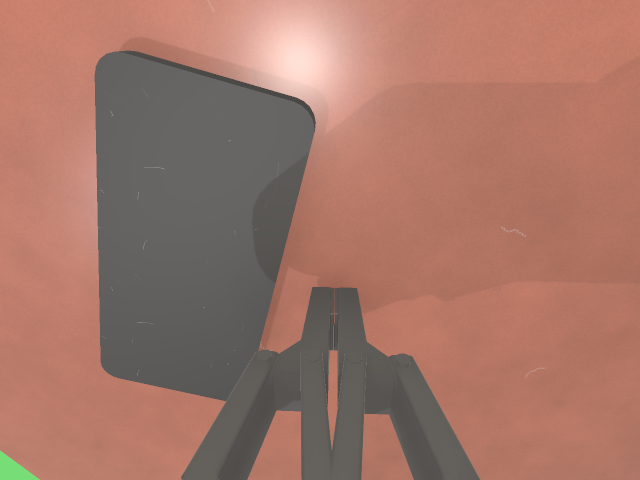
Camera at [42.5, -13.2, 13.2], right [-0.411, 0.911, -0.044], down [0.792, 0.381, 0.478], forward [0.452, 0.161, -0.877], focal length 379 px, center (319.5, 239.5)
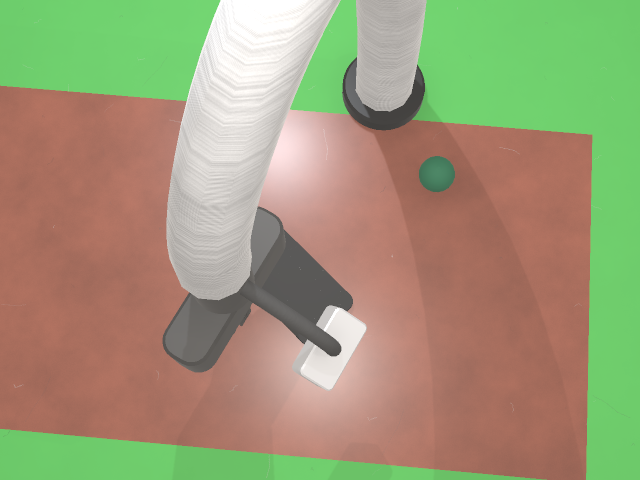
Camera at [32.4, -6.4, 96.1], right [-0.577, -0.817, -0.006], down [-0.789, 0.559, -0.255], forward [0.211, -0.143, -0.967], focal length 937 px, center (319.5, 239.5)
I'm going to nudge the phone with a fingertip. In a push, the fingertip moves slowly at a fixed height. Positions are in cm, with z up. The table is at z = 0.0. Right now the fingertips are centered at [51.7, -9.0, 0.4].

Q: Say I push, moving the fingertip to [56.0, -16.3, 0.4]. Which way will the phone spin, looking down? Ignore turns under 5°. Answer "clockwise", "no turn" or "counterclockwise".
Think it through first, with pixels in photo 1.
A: The push goes from [334, 305] to [143, 317].
In photo 1, it goes mostly left.
The center of mass is at [191, 263].
The push's line passes below the center of mass.
Pushing left, below the center of mass, turns it clockwise.
Answer: clockwise

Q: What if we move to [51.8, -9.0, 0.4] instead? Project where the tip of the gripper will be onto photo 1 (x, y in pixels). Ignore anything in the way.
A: [333, 306]
